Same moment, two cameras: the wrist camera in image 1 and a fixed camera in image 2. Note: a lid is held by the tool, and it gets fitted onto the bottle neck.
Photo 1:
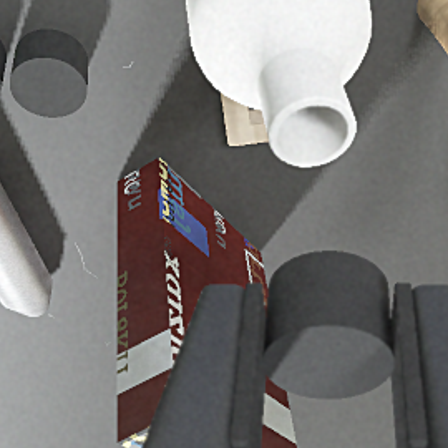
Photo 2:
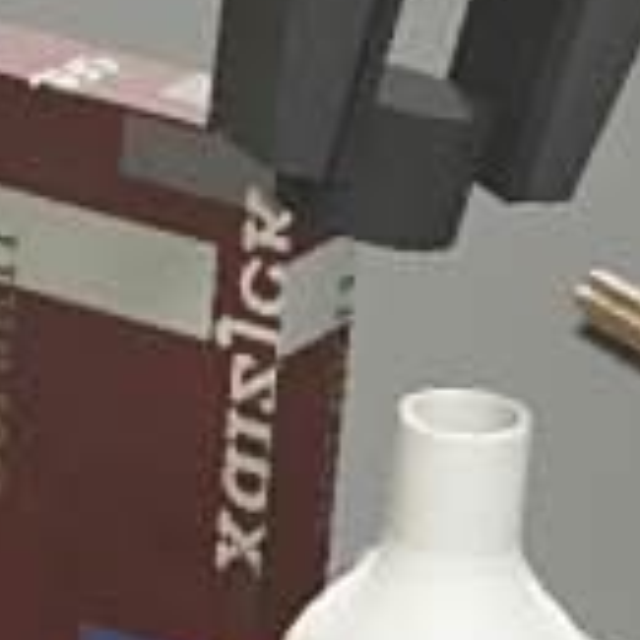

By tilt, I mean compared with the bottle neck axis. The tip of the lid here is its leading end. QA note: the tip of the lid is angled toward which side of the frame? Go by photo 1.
Right
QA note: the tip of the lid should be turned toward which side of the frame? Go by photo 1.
Left
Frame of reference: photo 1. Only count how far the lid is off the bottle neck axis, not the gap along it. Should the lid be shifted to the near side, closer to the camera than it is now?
Yes
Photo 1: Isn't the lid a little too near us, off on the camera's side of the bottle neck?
No
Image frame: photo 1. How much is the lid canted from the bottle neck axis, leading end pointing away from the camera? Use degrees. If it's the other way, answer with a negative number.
3.6
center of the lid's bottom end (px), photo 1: (328, 289)
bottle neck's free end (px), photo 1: (313, 134)
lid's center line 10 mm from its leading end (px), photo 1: (328, 343)
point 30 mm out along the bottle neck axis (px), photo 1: (361, 299)
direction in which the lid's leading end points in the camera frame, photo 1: [0.00, -0.71, 0.70]
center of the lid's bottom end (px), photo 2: (363, 219)
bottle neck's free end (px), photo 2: (465, 412)
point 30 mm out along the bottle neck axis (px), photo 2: (496, 113)
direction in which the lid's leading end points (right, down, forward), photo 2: [-0.24, 0.91, 0.34]
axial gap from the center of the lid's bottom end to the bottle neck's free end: 0.0124 m
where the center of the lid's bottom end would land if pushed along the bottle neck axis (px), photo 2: (352, 337)
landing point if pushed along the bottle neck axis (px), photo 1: (313, 230)
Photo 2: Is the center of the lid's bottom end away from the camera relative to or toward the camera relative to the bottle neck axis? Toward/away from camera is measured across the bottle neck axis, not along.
away
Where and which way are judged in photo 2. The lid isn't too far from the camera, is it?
Yes, it is.
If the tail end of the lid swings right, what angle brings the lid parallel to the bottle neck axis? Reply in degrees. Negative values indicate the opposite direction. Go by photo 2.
-10.4
